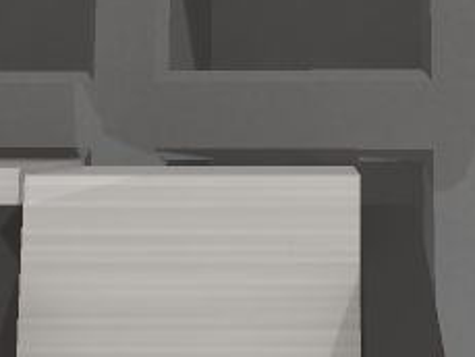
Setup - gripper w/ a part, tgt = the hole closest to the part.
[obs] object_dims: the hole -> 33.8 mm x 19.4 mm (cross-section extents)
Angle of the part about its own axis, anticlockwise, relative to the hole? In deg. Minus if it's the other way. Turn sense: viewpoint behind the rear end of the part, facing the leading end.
0
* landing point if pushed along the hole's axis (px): [235, 239]
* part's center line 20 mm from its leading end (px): [206, 257]
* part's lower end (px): [219, 244]

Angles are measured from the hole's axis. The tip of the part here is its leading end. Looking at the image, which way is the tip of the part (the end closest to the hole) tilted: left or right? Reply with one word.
left

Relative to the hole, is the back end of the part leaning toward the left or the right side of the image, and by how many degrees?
Toward the right side, 12 degrees

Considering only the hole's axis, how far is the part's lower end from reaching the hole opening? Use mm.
Can't tell exactly from nearly end-on: probably 0 to 22 mm. A side view would help.
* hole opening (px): [289, 240]
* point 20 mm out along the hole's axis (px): [250, 254]

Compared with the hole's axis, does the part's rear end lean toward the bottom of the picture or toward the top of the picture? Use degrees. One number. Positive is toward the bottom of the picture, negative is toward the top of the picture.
-1

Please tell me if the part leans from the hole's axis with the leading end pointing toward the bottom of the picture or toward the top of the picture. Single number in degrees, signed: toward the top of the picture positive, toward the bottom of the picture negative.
-1
